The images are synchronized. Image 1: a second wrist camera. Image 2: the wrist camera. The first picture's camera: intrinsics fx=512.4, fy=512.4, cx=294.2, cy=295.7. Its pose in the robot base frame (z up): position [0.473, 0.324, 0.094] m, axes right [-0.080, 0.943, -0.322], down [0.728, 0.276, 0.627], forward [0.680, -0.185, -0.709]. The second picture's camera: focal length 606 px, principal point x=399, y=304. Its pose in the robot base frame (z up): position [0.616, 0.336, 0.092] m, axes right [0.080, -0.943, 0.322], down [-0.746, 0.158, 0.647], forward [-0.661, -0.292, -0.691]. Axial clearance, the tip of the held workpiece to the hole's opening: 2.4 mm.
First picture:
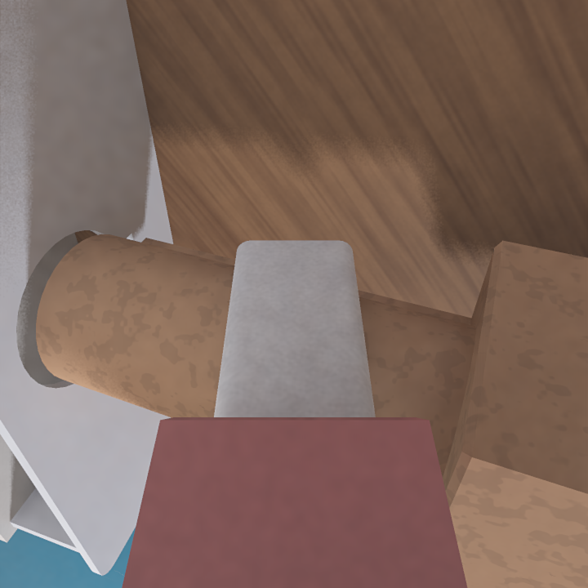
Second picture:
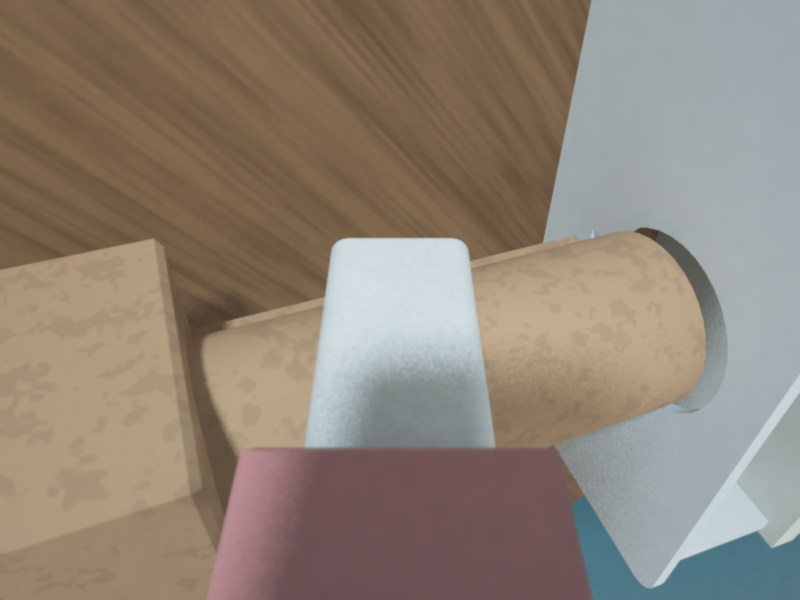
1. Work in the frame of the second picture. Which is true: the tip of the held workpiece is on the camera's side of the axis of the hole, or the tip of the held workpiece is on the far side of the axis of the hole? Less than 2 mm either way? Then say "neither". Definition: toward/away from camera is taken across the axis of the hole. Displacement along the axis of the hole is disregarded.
neither
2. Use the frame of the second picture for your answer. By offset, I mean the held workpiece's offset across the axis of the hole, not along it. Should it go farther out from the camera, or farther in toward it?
Farther in toward the camera, 0.8 mm.
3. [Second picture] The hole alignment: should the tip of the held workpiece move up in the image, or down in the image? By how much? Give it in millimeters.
Down, 1.2 mm
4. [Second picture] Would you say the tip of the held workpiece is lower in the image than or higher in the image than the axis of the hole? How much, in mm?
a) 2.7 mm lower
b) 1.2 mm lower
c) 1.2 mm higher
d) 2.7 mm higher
c
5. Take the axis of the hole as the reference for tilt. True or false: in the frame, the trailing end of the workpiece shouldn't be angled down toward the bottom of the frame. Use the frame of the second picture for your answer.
True
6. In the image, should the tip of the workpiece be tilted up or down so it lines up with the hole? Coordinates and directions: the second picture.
down
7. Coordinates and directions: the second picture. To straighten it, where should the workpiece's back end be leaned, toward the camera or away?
It should be leaned away from the camera.
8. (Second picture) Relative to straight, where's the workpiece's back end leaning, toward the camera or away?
It's leaning toward the camera.
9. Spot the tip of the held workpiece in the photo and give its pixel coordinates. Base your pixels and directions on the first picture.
x=94, y=307
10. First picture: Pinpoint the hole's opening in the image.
x=79, y=309
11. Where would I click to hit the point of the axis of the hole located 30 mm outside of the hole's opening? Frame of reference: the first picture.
x=214, y=344
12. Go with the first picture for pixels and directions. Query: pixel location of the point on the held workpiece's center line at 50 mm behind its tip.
x=327, y=377
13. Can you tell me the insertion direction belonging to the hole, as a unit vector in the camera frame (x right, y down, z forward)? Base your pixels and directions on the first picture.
[-0.95, -0.21, 0.24]
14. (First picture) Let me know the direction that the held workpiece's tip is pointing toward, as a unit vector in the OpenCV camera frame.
[-0.93, -0.24, 0.27]
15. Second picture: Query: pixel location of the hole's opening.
x=653, y=320
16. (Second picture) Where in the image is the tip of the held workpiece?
x=636, y=318
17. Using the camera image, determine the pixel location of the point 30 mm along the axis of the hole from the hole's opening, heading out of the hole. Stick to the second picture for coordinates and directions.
x=494, y=363
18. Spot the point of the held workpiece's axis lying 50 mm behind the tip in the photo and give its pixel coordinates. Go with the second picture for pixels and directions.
x=360, y=400
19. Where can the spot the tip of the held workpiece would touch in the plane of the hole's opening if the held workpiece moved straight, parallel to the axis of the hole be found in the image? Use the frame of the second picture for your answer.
x=648, y=314
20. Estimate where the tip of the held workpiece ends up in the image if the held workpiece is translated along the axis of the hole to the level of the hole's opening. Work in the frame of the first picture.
x=84, y=305
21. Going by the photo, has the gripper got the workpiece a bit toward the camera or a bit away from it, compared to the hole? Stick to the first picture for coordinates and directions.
A bit away from the camera, 1.0 mm.
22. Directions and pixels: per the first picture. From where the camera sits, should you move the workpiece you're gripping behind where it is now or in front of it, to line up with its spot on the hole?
In front
